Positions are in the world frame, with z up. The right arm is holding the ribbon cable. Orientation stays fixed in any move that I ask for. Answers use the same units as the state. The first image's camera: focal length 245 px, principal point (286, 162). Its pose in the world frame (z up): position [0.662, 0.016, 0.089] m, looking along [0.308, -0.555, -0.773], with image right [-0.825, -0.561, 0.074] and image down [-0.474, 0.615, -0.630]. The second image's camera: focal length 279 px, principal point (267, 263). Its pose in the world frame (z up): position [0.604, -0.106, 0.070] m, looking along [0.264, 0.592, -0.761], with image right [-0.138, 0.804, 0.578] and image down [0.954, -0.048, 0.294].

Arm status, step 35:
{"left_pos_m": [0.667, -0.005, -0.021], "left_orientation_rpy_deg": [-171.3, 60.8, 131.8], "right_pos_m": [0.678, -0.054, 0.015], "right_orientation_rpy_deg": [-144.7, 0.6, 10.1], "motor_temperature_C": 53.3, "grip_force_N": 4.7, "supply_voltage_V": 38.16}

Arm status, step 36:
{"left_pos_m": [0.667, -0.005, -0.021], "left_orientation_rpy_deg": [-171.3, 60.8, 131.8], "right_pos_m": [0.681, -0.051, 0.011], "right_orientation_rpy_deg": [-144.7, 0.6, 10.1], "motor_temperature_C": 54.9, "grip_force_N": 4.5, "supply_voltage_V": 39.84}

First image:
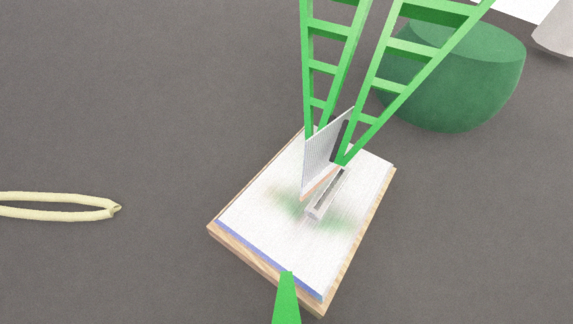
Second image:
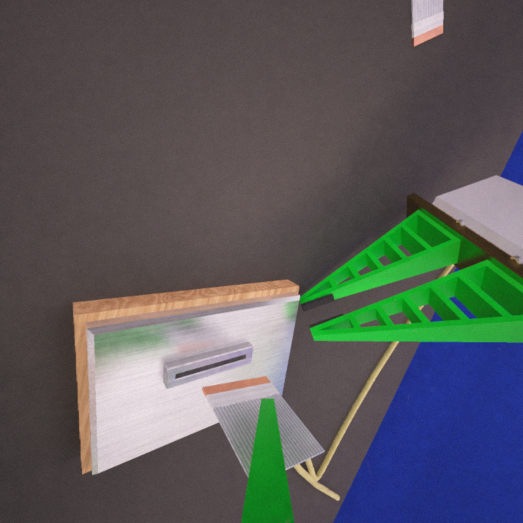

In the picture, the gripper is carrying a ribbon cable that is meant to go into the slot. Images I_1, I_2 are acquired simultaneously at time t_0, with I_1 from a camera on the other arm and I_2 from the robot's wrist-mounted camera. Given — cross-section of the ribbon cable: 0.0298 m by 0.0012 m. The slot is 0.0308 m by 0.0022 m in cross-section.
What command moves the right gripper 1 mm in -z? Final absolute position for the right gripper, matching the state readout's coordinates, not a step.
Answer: [0.681, -0.051, 0.010]

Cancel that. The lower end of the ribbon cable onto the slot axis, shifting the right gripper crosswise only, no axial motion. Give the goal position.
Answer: [0.677, -0.057, 0.011]

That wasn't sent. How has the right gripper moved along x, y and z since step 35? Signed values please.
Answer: [0.003, 0.003, -0.004]
